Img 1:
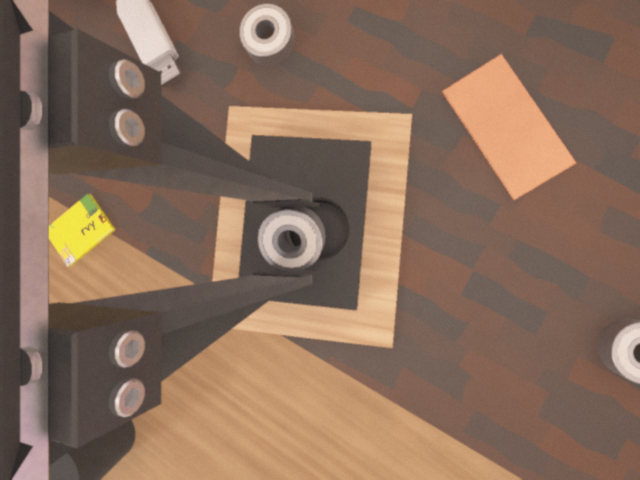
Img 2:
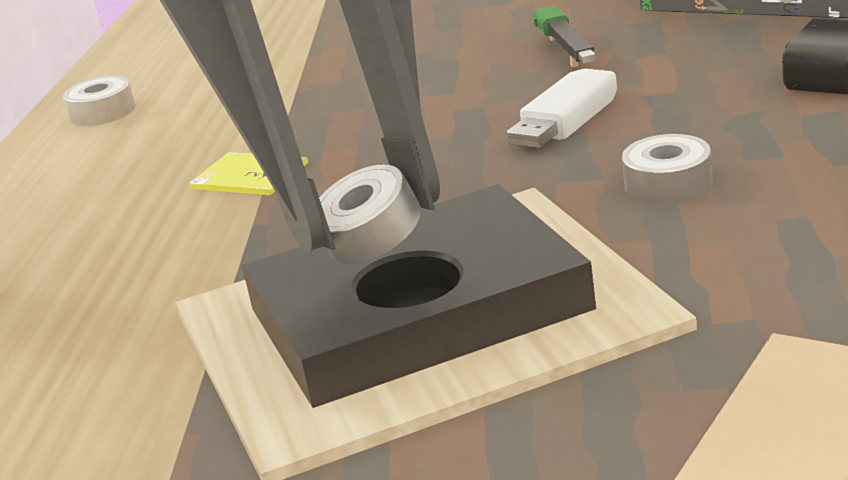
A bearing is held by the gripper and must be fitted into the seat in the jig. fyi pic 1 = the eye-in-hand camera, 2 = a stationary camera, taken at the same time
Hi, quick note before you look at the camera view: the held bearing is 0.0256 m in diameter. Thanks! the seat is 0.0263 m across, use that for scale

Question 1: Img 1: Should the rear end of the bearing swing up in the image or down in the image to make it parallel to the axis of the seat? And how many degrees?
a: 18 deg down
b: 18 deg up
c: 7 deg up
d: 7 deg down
b
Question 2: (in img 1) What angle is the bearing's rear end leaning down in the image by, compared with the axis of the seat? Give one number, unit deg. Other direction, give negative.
18
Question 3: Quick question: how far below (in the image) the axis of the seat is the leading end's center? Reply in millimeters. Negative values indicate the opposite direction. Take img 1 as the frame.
3
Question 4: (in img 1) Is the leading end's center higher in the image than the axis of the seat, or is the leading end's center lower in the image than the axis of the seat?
Lower
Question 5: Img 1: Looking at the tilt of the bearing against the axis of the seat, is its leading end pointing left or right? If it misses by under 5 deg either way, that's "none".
none
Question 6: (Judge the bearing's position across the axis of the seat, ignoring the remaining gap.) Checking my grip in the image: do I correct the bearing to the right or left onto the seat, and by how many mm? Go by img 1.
Right, 8 mm
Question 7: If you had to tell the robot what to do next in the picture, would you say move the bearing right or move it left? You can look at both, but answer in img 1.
I'd say move it right.
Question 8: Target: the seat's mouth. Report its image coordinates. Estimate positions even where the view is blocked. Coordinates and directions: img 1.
(317, 229)
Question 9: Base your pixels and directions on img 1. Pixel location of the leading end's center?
(294, 234)
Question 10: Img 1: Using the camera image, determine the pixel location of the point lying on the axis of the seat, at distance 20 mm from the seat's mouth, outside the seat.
(310, 226)
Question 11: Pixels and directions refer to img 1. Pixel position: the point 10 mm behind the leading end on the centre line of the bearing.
(289, 241)
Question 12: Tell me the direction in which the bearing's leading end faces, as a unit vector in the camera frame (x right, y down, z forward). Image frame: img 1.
[0.14, -0.28, 0.95]
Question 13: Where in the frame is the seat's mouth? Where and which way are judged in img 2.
(407, 278)
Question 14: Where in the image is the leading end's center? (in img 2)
(374, 228)
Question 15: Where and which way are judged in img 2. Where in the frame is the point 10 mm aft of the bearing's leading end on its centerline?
(356, 198)
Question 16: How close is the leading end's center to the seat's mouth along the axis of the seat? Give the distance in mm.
12 mm
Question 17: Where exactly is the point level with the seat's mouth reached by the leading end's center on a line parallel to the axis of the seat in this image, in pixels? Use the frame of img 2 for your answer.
(382, 270)
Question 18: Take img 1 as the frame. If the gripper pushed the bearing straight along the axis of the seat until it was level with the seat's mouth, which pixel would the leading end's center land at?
(299, 236)
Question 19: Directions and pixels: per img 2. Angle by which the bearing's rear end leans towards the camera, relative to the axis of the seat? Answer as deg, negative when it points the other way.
5
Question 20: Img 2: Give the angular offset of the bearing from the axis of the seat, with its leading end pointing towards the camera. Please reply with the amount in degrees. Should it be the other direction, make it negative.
-5
